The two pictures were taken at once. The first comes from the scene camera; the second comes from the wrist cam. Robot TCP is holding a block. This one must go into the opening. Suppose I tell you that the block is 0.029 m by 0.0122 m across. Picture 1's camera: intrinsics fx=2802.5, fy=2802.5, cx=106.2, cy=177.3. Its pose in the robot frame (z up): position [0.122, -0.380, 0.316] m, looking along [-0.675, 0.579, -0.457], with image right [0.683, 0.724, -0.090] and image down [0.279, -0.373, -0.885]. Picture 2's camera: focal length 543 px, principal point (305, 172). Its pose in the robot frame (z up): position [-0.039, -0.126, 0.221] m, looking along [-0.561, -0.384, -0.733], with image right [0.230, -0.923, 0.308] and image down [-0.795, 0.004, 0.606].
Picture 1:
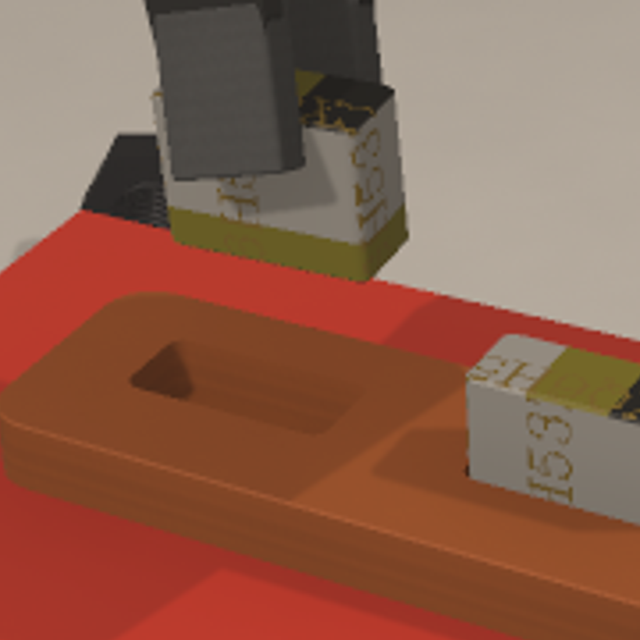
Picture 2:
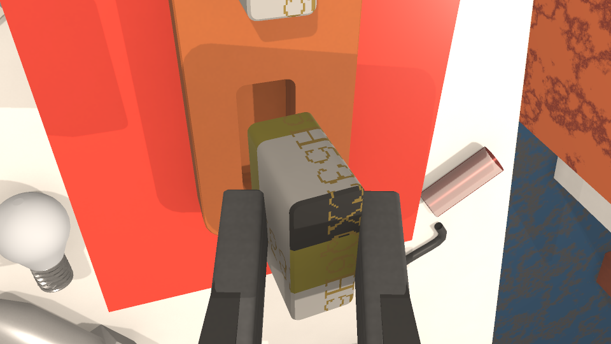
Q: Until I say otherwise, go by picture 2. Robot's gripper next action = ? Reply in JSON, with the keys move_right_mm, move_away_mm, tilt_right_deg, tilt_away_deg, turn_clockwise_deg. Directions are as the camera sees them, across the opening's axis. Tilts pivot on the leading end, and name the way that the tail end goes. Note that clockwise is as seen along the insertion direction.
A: {"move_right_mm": 0.8, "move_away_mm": 7.0, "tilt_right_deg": -3, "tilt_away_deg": -2, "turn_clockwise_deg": 1}
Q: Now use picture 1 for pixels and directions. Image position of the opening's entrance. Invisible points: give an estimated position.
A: (245, 385)
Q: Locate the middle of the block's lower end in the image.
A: (289, 240)
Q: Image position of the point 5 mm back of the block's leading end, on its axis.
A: (285, 207)
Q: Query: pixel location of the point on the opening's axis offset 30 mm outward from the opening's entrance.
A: (229, 182)
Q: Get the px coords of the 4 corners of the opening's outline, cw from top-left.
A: (122, 384), (175, 337), (371, 387), (320, 438)
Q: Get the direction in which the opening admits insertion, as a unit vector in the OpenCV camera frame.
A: [0.09, 0.88, 0.46]
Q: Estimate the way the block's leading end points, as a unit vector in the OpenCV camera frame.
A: [0.14, 0.86, 0.49]
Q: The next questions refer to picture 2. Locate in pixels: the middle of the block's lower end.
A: (281, 178)
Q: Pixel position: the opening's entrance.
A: (267, 139)
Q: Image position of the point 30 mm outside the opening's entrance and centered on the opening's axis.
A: (308, 229)
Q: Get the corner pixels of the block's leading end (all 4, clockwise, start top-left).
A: (249, 124), (309, 111), (307, 222), (257, 236)
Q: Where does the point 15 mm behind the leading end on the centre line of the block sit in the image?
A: (310, 232)
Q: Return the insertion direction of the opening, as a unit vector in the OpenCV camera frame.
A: [-0.31, -0.61, 0.73]
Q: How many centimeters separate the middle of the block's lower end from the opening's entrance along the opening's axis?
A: 2.17 cm
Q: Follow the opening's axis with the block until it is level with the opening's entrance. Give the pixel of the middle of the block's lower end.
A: (254, 118)
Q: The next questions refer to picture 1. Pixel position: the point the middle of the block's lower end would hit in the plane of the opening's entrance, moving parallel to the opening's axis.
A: (299, 386)
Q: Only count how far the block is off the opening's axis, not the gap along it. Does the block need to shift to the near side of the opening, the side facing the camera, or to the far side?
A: far
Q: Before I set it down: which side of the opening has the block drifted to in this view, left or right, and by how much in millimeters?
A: Right, 7.0 millimeters
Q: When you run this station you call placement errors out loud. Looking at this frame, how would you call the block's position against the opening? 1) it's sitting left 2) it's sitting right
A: 2
